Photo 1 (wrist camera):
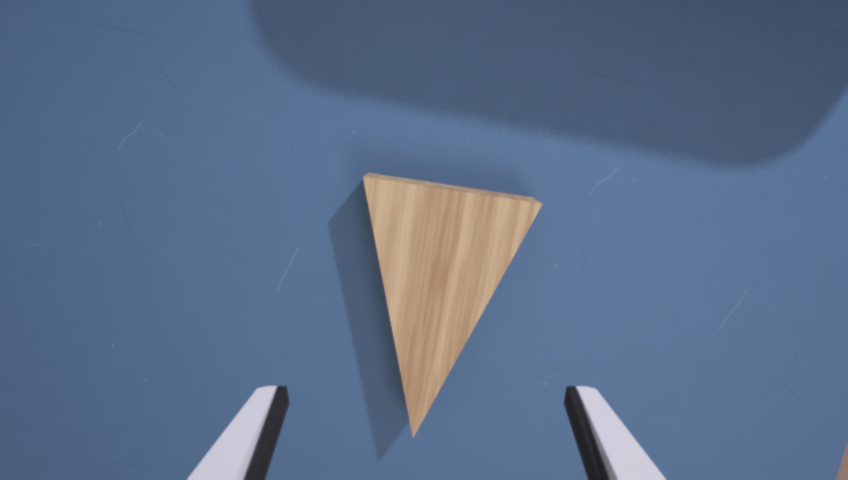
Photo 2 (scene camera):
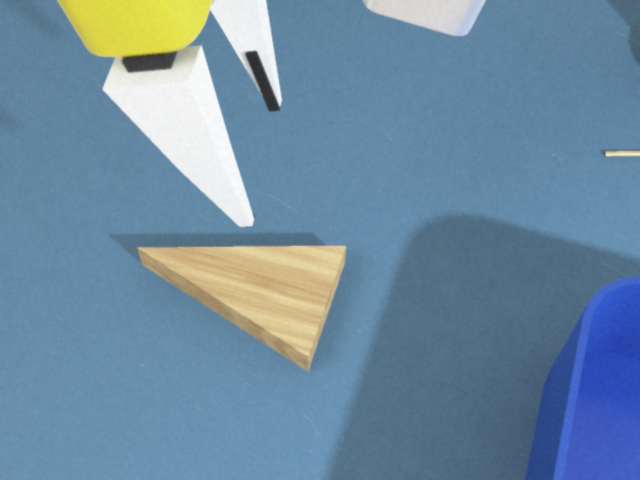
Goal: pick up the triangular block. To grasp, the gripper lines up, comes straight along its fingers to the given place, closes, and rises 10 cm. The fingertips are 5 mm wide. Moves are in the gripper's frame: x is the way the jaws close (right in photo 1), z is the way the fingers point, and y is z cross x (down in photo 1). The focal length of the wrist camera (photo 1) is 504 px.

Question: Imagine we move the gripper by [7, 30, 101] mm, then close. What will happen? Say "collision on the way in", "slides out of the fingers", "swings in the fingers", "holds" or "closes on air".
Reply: holds
